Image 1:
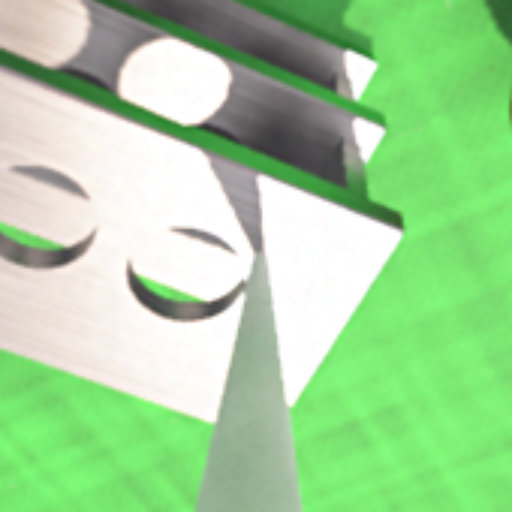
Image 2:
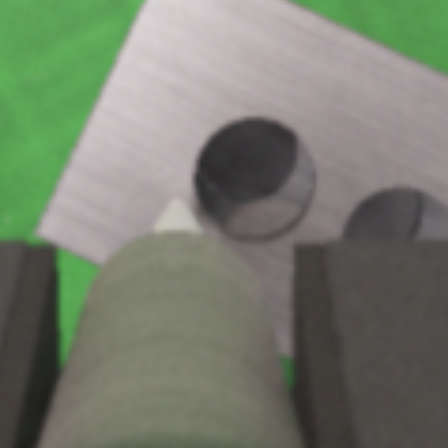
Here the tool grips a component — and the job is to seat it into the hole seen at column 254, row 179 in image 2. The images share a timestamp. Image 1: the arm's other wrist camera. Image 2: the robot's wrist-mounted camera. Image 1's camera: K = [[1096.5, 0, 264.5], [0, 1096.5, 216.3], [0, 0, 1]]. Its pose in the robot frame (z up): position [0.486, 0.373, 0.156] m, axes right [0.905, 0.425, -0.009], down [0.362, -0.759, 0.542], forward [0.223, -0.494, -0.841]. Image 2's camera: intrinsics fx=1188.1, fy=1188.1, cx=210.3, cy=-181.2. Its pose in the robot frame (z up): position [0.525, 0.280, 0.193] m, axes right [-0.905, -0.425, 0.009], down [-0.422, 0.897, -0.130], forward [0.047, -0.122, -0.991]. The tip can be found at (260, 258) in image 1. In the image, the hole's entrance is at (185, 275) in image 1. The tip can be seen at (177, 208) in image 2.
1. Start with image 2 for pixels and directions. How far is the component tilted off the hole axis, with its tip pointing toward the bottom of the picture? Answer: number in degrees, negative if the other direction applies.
0
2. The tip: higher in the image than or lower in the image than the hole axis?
lower
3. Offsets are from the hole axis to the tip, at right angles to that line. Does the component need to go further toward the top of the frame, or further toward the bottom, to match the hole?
Further toward the top
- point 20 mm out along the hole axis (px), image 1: (172, 388)
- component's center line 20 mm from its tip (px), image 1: (255, 371)
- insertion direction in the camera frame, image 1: [0.01, -0.54, 0.84]
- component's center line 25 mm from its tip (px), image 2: (176, 259)
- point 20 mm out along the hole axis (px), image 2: (263, 213)
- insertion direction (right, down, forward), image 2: [-0.01, 0.13, 0.99]
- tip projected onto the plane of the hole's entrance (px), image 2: (178, 207)
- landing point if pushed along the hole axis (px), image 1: (260, 255)
